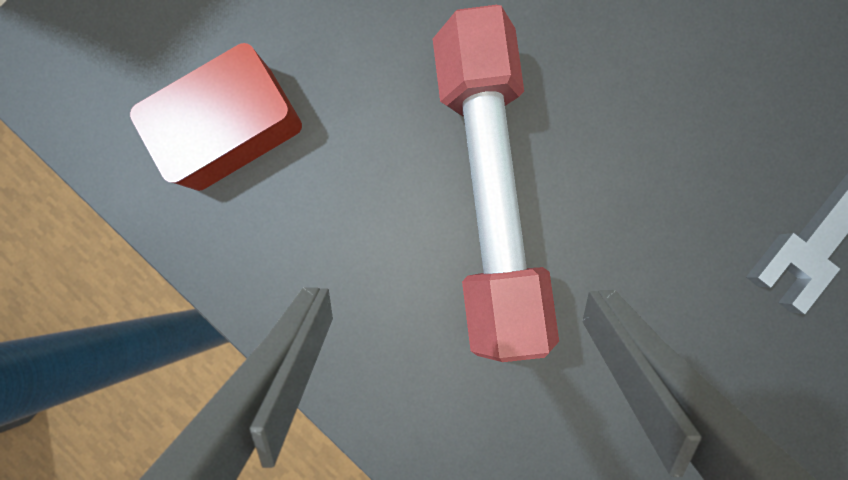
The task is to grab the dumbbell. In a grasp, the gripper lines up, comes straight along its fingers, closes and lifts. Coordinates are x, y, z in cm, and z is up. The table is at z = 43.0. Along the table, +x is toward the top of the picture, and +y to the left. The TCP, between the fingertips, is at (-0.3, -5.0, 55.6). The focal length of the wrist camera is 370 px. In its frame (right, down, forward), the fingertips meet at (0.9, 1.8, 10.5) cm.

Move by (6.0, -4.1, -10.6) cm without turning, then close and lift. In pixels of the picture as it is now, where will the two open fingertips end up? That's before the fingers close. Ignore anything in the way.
(453, 181) and (578, 181)

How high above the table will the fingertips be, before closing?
2.0 cm

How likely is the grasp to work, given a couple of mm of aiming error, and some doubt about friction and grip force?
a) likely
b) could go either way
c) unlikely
a
